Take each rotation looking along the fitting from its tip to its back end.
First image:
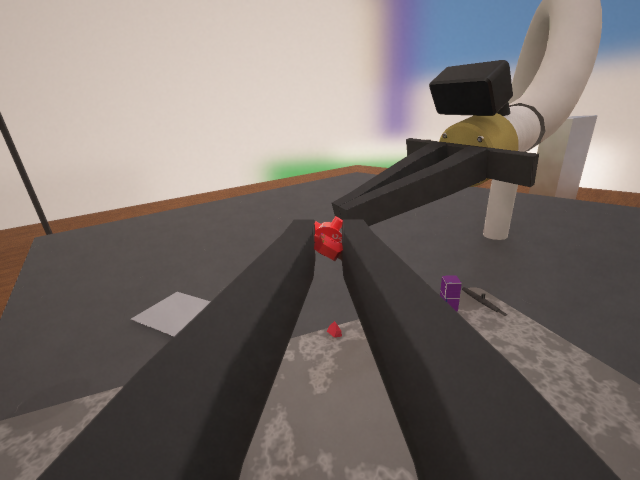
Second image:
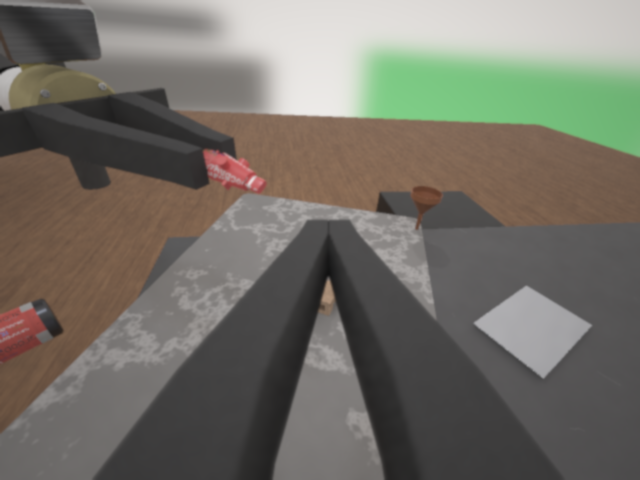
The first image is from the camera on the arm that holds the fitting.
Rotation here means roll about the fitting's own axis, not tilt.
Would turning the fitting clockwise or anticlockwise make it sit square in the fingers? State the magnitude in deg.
31° clockwise

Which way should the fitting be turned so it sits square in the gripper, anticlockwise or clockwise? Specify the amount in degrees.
31° clockwise

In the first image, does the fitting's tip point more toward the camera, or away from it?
away
